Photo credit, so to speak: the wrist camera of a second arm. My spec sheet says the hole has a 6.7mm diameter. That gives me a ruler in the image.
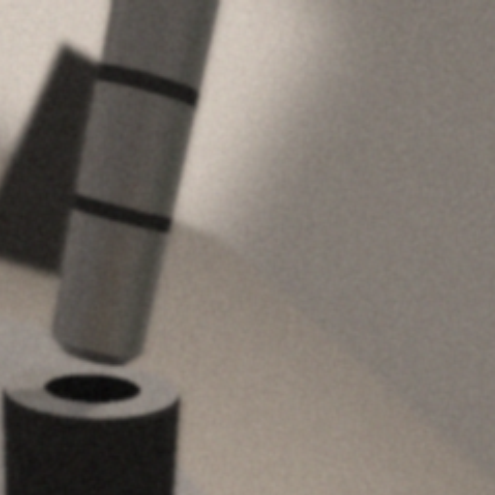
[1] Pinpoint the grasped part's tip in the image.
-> [94, 356]

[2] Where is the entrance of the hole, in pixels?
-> [92, 388]

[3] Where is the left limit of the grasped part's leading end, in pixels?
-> [61, 349]

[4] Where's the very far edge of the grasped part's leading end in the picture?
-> [94, 350]

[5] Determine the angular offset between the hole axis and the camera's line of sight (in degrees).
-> 71.9°

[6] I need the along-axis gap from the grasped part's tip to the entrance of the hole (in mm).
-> 2.3 mm

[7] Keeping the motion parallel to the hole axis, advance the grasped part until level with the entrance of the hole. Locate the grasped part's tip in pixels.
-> [93, 388]

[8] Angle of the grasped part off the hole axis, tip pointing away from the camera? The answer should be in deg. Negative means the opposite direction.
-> -4.4

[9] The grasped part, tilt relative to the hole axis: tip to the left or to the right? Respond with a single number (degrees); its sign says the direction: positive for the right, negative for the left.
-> -10.0

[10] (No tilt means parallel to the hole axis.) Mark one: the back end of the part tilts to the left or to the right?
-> right
